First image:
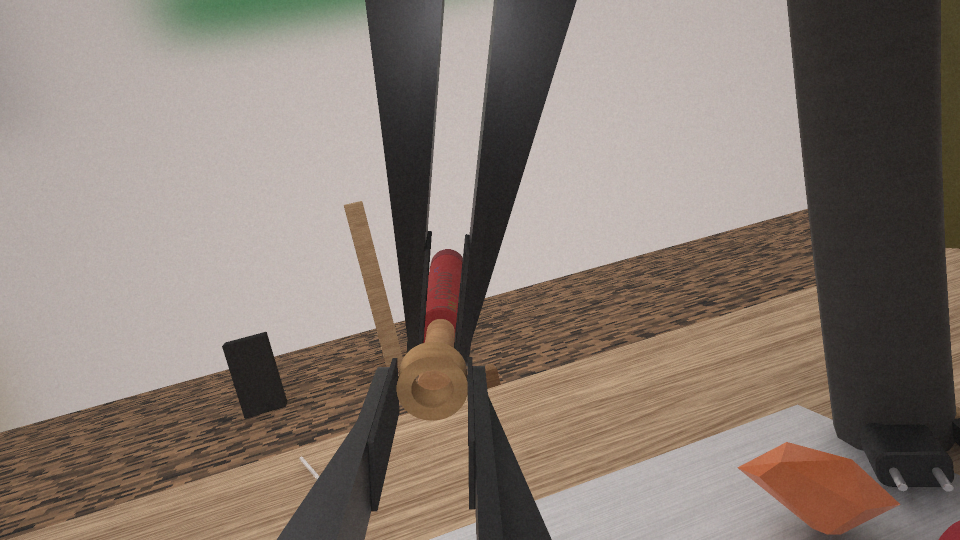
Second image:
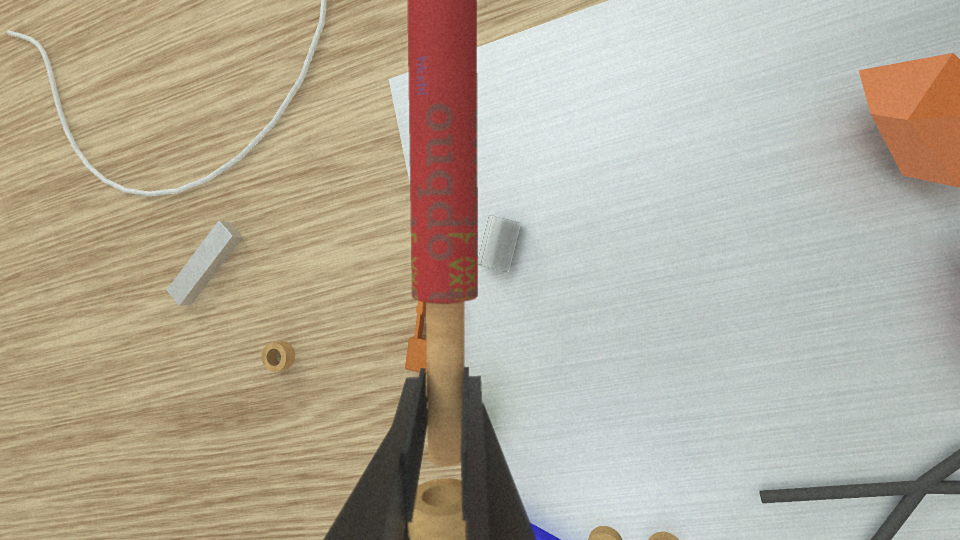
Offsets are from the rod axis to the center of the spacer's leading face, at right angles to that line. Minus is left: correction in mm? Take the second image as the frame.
1.1 mm
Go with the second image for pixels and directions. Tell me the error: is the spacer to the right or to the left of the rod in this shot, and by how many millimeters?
To the left, 1.1 millimeters
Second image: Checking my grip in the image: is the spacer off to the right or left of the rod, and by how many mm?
Left, 1.1 mm
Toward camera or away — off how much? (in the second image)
7.4 mm toward the camera.
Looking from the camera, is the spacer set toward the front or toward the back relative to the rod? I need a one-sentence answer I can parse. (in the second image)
It is set toward the front.
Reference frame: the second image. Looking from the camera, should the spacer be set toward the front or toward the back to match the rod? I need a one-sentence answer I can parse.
It should be set toward the back.
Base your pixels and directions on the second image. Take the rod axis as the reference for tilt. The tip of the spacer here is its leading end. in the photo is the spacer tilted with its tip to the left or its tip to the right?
left
